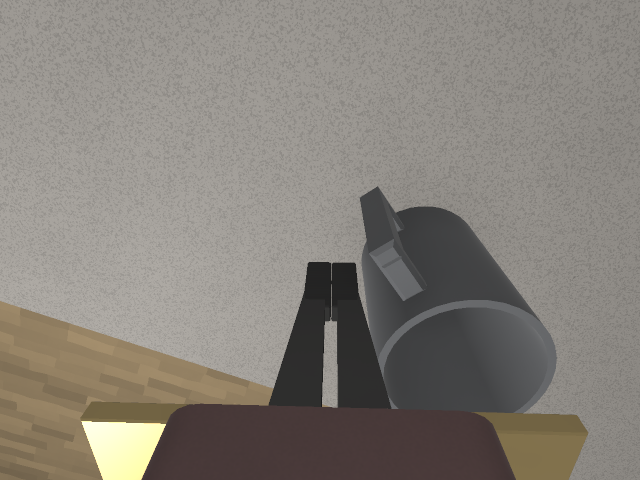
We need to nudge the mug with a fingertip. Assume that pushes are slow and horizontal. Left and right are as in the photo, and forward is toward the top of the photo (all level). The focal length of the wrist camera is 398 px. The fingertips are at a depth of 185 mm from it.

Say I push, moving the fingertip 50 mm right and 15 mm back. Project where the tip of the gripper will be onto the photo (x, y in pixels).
(435, 298)

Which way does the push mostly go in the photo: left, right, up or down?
right

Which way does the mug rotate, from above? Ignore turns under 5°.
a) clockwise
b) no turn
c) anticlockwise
a

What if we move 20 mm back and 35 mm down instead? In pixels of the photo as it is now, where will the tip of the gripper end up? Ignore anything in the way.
(331, 268)

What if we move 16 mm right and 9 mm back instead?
(365, 285)

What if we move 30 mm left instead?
(268, 267)

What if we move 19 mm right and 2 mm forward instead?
(371, 266)
